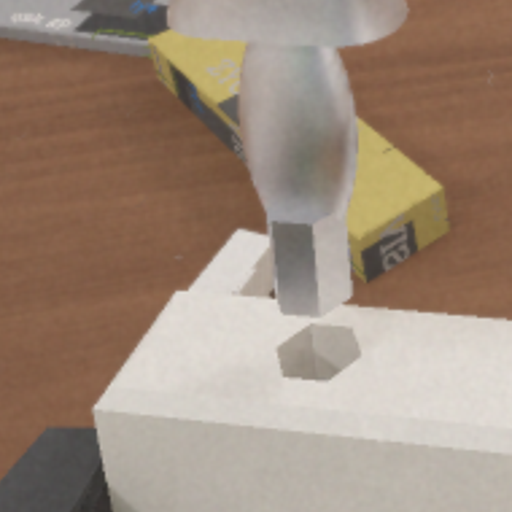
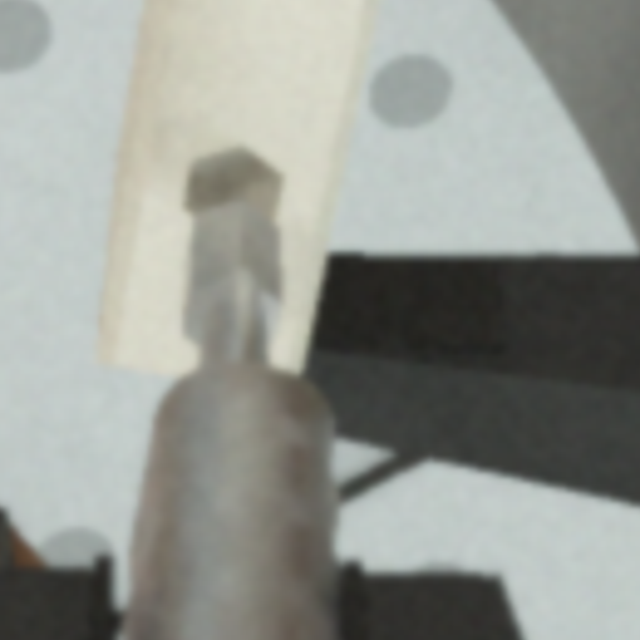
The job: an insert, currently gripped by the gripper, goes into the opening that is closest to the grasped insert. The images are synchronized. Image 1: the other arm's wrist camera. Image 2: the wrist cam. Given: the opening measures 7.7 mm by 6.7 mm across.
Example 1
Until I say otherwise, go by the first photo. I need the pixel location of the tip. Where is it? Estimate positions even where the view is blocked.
(313, 294)
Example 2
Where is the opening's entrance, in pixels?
(318, 351)
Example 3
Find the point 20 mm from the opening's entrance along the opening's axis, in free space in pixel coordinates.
(298, 148)
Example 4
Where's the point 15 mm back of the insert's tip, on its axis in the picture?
(299, 137)
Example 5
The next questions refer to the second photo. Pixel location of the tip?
(233, 240)
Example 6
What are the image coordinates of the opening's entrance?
(233, 192)
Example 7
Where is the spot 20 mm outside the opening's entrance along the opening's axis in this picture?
(232, 371)
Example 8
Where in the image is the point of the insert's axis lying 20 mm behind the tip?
(231, 432)
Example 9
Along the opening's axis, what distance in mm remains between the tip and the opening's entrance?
6 mm
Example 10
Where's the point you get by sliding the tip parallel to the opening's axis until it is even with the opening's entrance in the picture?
(233, 192)
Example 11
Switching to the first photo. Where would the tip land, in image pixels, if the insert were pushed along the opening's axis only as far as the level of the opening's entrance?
(318, 351)
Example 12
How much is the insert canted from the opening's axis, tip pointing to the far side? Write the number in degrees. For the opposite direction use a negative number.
-0.1
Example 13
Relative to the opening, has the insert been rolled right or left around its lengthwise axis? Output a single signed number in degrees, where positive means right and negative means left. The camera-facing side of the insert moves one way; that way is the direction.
0.0
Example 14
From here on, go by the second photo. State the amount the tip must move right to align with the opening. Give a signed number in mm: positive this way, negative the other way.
0
